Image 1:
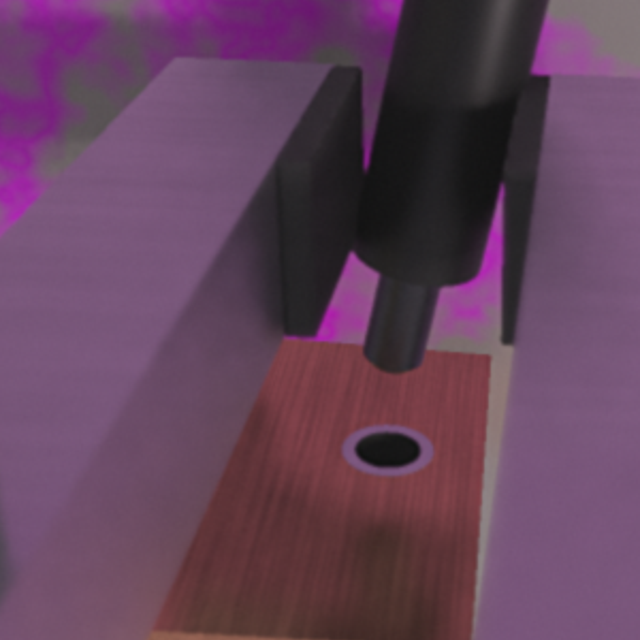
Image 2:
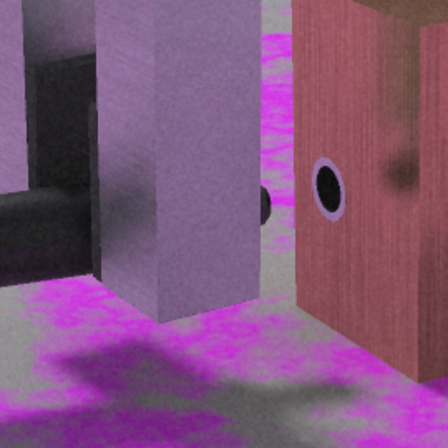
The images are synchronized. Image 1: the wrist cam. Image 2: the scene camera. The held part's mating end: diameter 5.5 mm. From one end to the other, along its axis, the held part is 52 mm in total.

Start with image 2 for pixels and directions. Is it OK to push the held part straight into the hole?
No. Tilt the held part's back end 3.3° down in the image and 7.5° closer to the camera, pivoting on its tip. Then guide it straight in.
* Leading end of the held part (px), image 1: (391, 362)
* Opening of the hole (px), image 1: (388, 450)
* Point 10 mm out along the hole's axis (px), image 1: (394, 355)
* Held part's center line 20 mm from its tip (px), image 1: (438, 160)
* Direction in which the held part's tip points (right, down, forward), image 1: [-0.26, 0.89, 0.37]
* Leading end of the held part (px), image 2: (265, 202)
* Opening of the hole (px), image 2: (328, 189)
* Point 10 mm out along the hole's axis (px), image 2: (259, 203)
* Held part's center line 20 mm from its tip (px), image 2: (114, 224)
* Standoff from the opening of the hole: 9 mm
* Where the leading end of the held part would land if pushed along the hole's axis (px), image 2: (329, 189)
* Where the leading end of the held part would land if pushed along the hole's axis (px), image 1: (385, 450)

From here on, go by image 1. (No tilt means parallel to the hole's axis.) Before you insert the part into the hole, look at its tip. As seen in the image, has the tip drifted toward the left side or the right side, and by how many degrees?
The left side, 8.1 degrees

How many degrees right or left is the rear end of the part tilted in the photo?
8.1° right.
